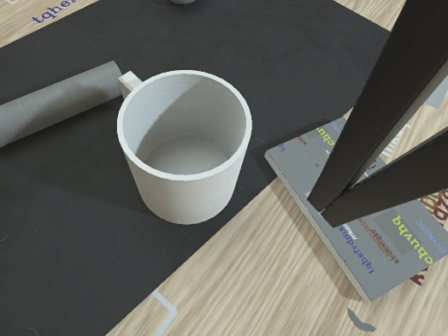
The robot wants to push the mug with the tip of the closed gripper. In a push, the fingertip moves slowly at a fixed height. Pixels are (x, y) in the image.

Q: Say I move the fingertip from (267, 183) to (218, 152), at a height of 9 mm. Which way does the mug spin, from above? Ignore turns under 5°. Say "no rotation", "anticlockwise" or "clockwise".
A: anticlockwise

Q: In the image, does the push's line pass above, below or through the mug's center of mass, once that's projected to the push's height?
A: Above it
